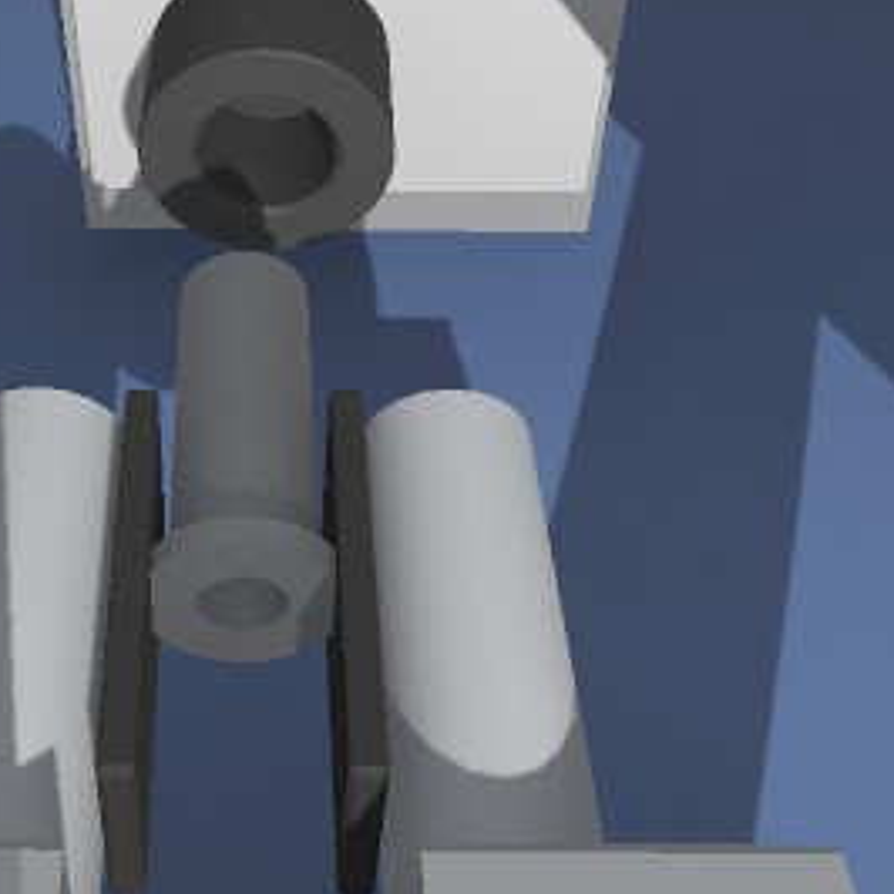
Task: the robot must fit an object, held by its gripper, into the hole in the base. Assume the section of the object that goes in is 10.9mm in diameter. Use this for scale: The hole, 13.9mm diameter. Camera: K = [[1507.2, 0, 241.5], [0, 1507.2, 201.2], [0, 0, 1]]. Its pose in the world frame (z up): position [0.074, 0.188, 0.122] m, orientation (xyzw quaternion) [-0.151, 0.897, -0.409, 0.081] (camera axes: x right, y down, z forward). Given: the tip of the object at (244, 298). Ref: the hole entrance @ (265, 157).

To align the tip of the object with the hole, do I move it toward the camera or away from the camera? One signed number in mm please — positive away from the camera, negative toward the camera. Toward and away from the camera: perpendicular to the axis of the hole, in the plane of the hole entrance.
1.9
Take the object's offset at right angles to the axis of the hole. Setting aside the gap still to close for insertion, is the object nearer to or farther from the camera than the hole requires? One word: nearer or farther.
nearer
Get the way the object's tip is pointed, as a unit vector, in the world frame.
[0.33, -0.94, 0.00]
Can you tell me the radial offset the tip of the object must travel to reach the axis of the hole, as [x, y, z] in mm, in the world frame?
[-1.2, -0.4, -2.0]
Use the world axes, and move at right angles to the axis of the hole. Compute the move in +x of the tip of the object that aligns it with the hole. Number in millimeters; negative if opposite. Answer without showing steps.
-1.2
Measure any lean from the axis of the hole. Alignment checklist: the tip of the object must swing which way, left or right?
right
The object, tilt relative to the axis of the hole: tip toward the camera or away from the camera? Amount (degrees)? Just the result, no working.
away, 0.1°
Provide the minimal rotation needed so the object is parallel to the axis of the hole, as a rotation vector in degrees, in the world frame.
[0, 0, -2]
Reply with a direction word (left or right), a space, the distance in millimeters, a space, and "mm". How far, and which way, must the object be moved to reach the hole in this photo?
right 1.3 mm
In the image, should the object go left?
No
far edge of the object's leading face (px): (242, 342)
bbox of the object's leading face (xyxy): [181, 251, 307, 341]
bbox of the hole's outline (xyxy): [194, 101, 336, 211]
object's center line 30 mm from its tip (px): (243, 594)
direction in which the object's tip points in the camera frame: [0.00, -0.65, 0.76]
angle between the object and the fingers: 0.0°
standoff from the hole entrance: 21.6 mm
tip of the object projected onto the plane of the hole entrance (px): (252, 141)
